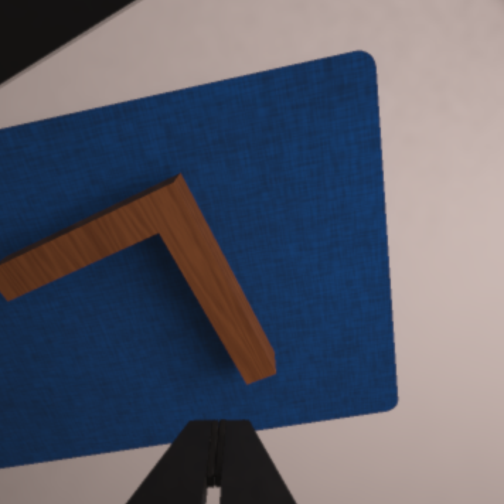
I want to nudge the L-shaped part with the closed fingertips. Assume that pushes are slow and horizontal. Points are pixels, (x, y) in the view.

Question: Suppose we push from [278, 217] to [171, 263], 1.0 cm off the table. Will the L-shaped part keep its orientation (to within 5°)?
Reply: Yes.
